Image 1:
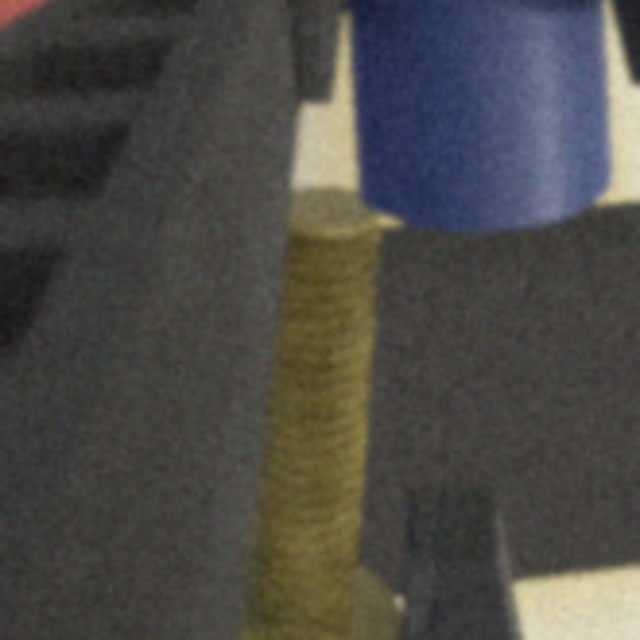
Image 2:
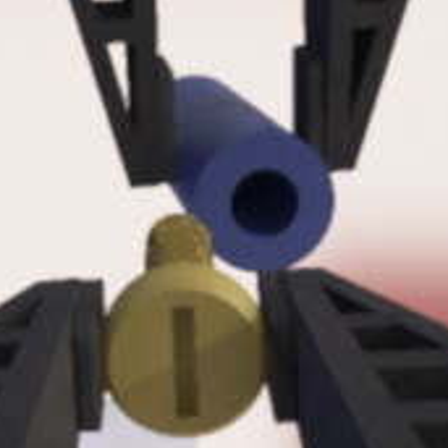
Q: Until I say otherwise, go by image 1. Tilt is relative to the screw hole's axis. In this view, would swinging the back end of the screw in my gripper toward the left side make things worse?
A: Yes
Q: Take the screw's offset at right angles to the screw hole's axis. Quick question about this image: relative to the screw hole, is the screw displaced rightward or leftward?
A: It's displaced leftward.
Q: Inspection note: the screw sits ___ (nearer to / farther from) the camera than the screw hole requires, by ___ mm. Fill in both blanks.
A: Farther from, 4 mm
